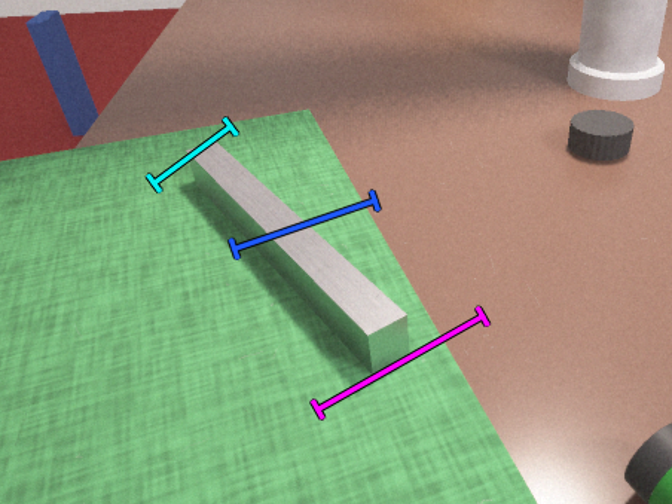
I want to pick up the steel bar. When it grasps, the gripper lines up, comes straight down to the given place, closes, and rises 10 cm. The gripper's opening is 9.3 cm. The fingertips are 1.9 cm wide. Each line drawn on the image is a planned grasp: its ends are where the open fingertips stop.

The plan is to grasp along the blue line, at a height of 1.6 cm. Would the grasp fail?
No.
